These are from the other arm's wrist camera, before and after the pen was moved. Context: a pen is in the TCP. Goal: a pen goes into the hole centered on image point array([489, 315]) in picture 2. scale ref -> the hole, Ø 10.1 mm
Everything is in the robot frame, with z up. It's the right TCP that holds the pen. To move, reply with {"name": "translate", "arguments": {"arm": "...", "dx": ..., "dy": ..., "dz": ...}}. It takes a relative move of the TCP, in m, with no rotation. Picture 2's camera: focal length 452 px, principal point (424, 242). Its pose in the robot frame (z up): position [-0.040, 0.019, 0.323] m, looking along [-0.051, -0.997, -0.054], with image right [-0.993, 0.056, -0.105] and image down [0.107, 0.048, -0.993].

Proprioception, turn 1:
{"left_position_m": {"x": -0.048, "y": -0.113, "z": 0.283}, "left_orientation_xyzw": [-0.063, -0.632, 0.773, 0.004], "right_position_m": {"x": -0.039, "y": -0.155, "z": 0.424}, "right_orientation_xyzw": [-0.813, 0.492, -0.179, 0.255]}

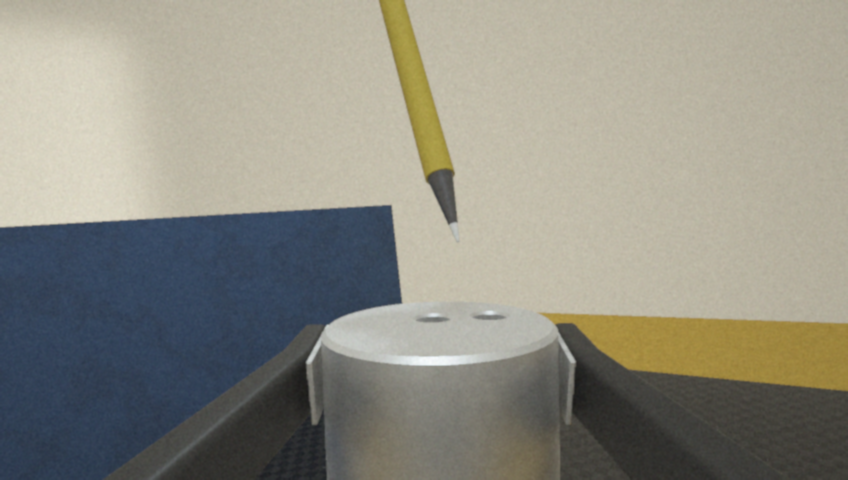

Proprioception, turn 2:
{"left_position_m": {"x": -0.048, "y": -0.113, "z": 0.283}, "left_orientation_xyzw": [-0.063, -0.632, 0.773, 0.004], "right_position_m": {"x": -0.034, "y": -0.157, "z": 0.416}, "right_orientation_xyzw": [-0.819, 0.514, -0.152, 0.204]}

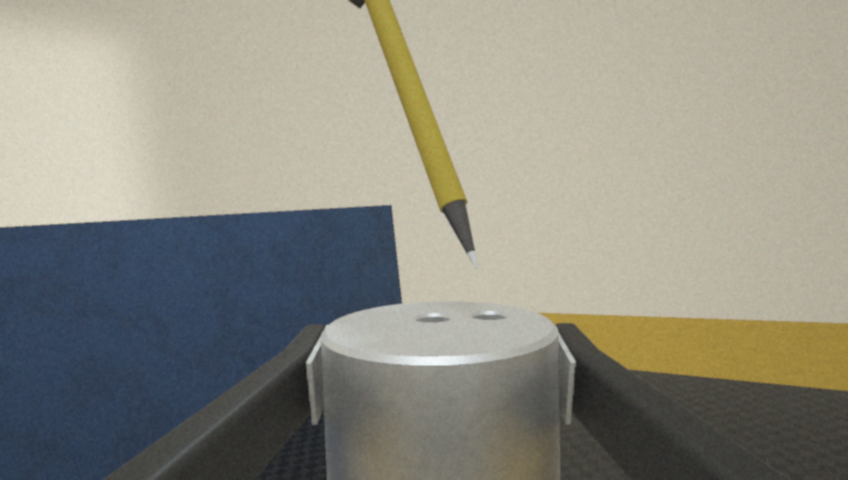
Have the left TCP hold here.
{"name": "translate", "arguments": {"arm": "left", "dx": 0.000, "dy": 0.000, "dz": 0.000}}
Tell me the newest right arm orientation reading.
[-0.819, 0.514, -0.152, 0.204]
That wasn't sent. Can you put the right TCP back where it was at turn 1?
{"name": "translate", "arguments": {"arm": "right", "dx": -0.005, "dy": 0.002, "dz": 0.008}}
